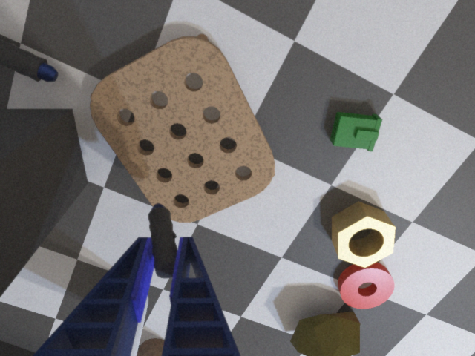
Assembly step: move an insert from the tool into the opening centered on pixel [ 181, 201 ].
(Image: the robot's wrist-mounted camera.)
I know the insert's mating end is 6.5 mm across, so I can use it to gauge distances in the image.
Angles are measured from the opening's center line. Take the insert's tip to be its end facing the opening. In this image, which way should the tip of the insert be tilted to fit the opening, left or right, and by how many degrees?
Right, 18 degrees
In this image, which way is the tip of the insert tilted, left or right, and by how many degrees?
Left, 18 degrees
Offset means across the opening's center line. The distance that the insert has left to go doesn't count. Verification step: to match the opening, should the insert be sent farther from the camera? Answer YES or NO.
YES
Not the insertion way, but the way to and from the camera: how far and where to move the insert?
1.2 mm farther from the camera
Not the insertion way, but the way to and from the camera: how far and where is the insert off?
1.2 mm too close to the camera
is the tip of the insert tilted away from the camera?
no
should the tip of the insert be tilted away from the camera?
yes
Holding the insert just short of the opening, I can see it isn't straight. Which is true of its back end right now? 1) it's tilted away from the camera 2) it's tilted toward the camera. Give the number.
1
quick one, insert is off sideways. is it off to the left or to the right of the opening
to the left
